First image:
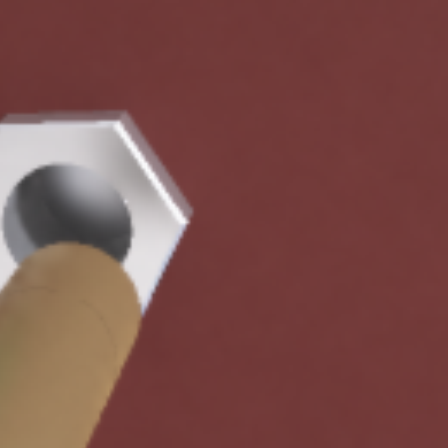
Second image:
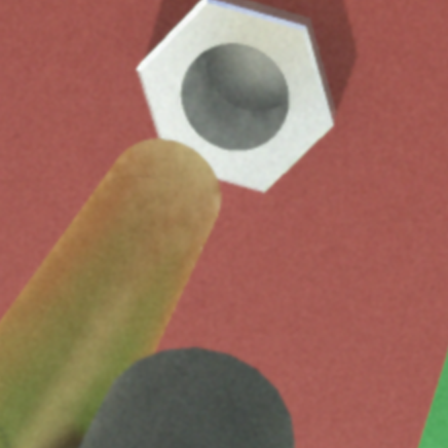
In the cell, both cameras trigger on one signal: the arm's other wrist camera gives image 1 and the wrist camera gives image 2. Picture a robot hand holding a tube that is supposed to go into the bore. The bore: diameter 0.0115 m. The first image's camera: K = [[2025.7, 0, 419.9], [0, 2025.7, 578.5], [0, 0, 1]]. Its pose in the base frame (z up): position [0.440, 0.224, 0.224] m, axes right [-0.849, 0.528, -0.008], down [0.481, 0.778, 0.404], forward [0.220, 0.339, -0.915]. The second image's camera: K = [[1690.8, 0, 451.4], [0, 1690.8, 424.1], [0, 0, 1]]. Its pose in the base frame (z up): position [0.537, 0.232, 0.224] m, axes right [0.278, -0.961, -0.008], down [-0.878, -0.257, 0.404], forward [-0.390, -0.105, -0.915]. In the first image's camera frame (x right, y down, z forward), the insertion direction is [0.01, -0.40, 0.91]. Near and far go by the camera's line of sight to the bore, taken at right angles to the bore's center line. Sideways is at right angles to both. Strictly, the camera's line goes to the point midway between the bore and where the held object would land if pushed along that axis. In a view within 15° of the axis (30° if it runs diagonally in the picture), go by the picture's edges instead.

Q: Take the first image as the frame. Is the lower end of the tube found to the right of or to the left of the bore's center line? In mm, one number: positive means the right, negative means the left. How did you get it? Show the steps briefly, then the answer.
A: Tip at [73, 309], bore at [67, 228]
Gap along the axis ≈ 25.4 mm
Pushed straight in, it lands at [120, 228]
Its miss has a component of 53.3 px to the right
Scale that way ≈ 11.26 px/mm
Offset = 53.3 / 11.26 = 4.7 mm
Answer: 4.7

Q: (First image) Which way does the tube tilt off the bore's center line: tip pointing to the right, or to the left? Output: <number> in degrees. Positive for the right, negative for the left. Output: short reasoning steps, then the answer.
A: Tip at [73, 309]
20 mm back along its center line: [24, 392]
If it were straight, that would be at [24, 392]
The difference has a component of 0.0 px to the right
At about 14.64 px/mm, that's 0.0 / 14.64 = 0.0 mm
Its tail end leans asin(0.0 / 20) = 0° that way
Answer: 0

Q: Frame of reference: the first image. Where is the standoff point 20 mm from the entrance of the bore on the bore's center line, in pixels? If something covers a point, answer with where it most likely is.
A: [25, 289]

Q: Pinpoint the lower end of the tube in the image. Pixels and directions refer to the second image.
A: [164, 194]

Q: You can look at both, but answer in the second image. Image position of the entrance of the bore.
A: [235, 97]

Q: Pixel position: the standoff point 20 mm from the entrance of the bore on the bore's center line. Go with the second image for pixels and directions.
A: [208, 146]

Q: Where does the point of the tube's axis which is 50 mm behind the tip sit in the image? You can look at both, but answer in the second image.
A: [39, 408]

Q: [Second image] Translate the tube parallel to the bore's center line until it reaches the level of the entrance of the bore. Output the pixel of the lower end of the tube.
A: [203, 127]
